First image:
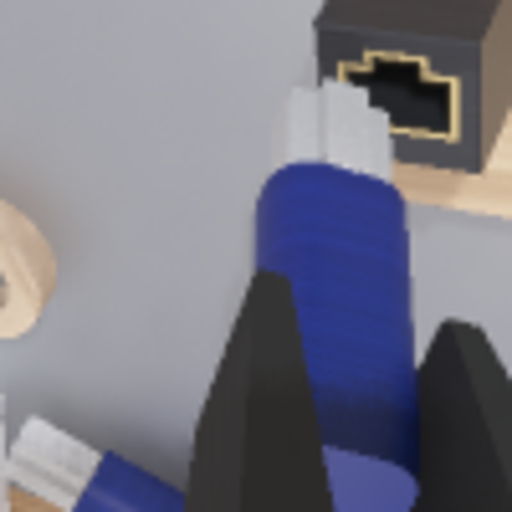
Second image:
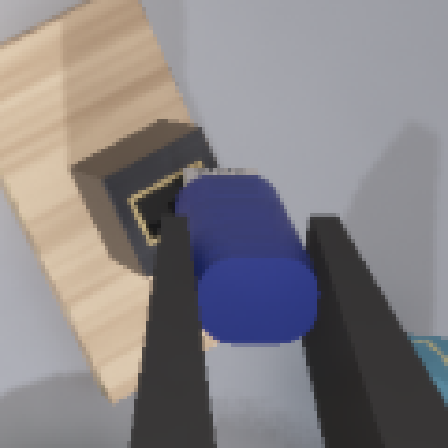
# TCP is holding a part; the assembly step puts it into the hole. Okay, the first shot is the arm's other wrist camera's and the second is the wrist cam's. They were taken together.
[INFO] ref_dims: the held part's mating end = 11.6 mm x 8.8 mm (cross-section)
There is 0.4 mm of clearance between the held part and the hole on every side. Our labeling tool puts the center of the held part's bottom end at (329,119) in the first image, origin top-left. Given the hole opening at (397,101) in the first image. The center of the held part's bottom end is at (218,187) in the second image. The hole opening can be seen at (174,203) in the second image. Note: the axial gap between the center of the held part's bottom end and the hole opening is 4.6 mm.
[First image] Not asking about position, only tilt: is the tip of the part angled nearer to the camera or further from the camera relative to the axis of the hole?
further
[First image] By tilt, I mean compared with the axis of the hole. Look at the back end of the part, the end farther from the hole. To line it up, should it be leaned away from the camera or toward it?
Away
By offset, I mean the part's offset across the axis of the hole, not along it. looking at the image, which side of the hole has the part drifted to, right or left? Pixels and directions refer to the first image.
left
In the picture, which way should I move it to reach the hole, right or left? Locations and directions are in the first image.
right
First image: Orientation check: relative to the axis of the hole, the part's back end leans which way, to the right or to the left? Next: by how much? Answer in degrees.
17.5° right
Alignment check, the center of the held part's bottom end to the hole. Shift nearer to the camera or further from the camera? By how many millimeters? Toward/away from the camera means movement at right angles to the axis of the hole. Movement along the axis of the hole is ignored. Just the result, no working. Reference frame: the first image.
3 mm nearer
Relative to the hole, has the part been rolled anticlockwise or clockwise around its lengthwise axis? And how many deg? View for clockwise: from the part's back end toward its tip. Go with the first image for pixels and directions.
24.0° clockwise
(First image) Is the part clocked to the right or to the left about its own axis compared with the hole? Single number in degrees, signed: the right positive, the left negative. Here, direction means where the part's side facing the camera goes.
24.0
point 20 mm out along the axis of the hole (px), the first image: (341,215)
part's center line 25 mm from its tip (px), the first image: (331,271)
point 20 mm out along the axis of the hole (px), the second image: (221,220)
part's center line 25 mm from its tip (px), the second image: (233,231)
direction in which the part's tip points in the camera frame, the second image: [0.00, -0.28, 0.96]
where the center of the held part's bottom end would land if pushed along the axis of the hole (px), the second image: (208,184)
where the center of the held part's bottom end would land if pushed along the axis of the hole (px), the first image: (342,95)
